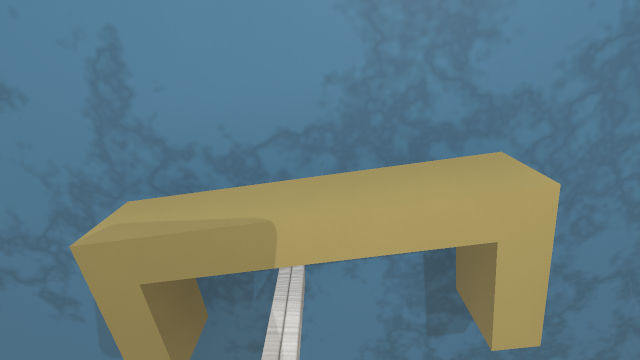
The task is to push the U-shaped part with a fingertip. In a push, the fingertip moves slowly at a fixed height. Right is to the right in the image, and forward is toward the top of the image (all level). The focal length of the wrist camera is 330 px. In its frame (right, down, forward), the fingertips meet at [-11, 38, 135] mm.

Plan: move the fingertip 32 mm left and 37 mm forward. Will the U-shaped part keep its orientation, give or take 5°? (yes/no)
no

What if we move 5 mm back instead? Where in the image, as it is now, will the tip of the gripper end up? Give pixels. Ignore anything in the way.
[293, 285]

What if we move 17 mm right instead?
[335, 274]

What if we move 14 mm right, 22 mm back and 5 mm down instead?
[326, 307]

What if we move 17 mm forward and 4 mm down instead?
[292, 233]
